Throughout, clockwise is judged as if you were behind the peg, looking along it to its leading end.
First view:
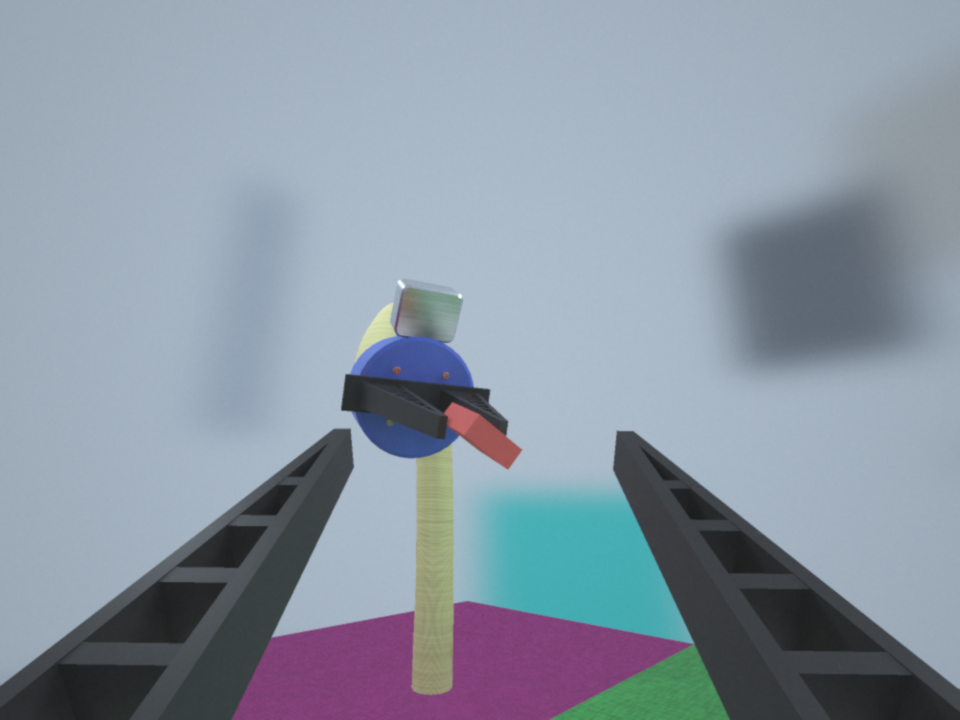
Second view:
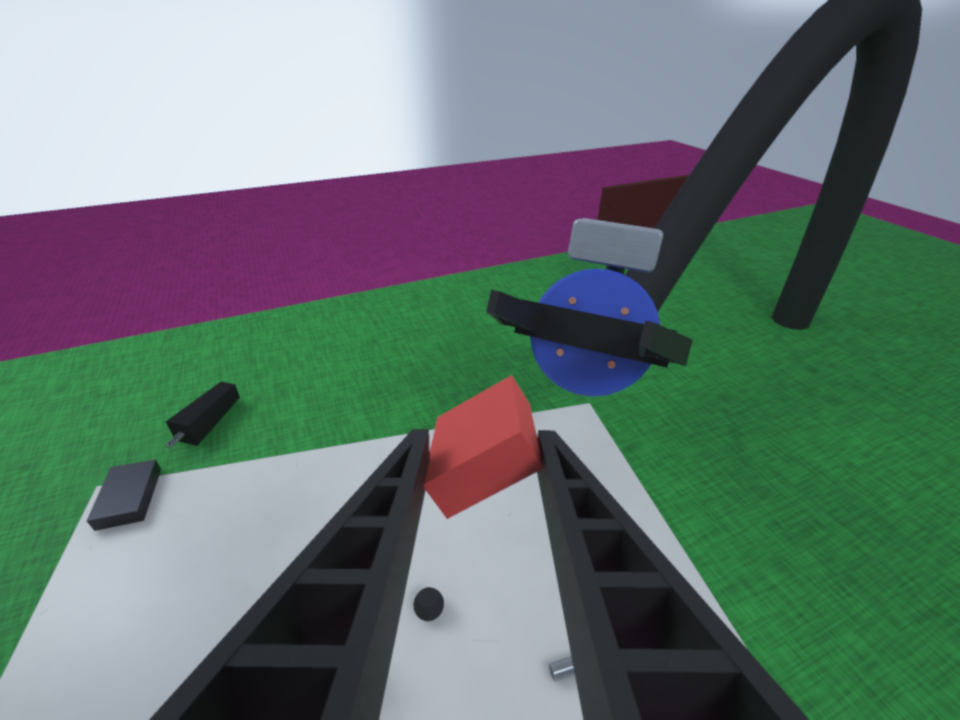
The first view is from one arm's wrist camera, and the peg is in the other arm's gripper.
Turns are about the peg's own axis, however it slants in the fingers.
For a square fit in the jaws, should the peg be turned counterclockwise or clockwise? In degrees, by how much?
clockwise, 32 degrees
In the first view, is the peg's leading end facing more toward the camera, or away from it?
toward
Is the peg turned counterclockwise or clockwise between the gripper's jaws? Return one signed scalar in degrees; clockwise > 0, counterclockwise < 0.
-32
